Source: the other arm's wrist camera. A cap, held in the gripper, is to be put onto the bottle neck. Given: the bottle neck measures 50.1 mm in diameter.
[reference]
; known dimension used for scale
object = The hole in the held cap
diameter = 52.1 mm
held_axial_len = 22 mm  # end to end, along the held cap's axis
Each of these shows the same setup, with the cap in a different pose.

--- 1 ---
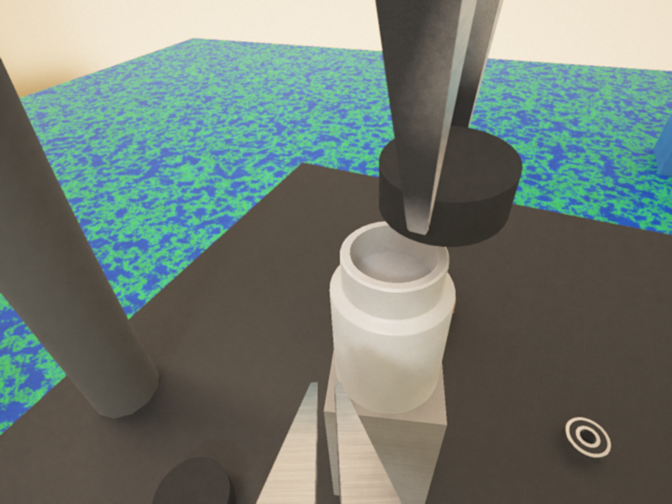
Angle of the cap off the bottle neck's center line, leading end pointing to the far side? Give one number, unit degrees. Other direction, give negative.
5

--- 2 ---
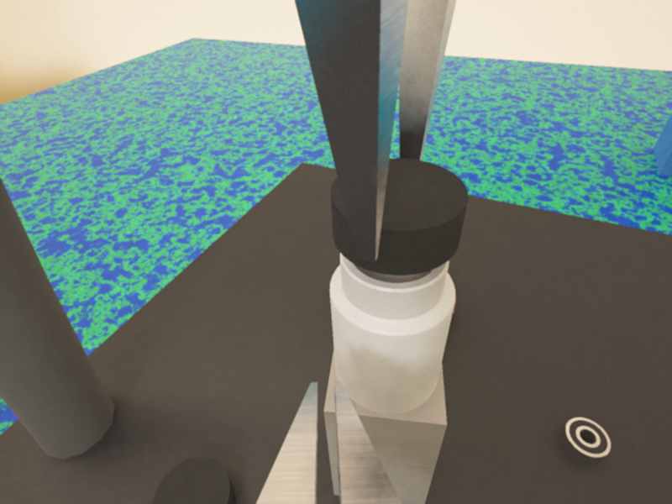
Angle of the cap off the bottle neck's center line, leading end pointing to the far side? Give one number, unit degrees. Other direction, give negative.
0

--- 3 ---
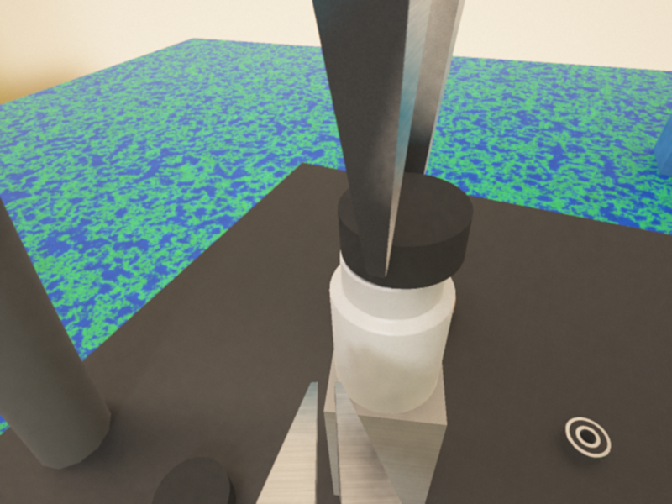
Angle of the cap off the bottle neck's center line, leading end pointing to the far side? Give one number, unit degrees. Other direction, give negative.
0

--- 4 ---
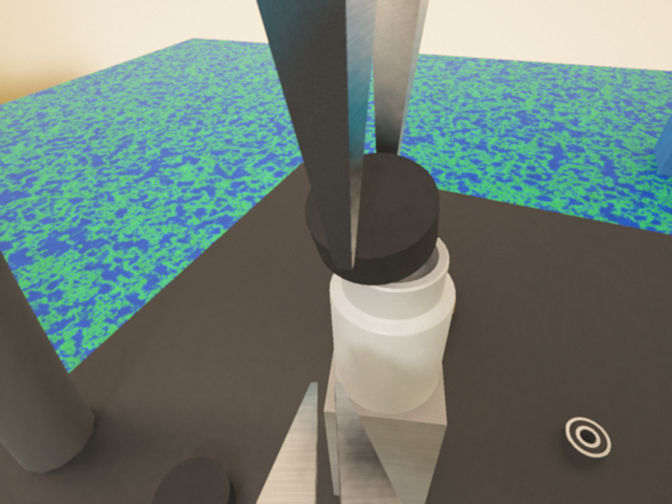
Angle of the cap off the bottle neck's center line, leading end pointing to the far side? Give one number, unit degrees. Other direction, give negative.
18

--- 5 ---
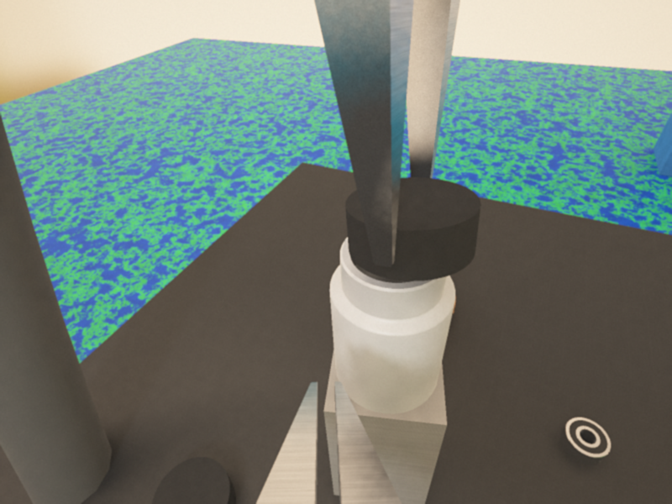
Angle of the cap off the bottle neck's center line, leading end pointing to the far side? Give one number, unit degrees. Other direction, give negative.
-10

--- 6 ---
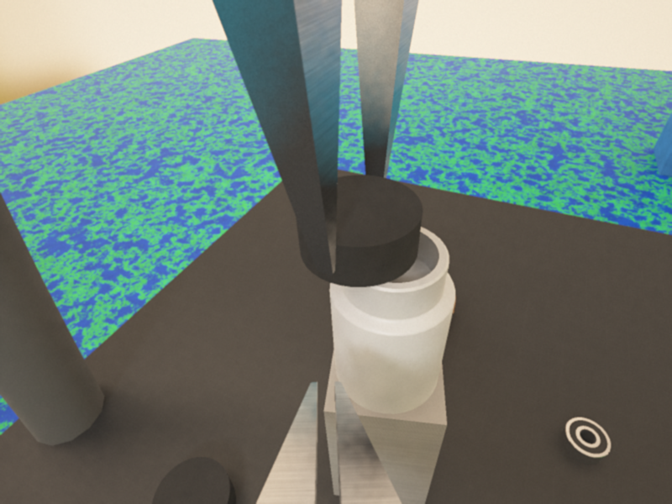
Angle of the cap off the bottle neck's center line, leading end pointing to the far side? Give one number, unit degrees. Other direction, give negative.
0

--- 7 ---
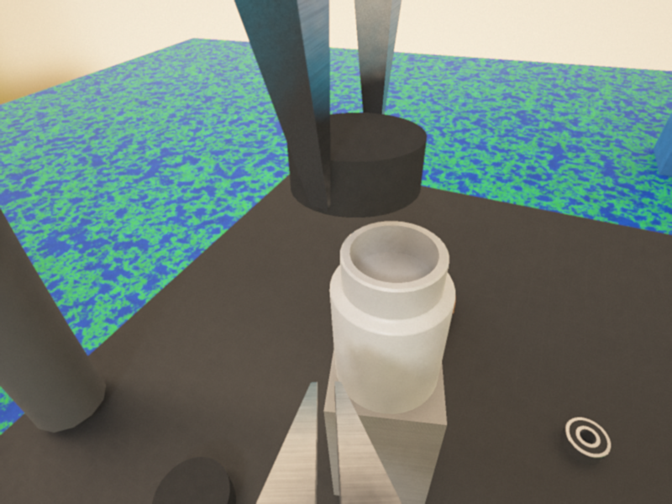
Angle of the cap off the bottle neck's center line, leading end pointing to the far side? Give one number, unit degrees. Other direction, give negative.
-4

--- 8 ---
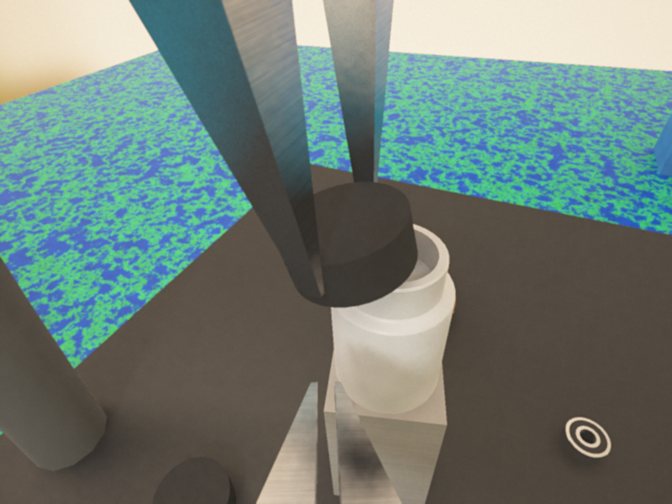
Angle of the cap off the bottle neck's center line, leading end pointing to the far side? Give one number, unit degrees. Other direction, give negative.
-1
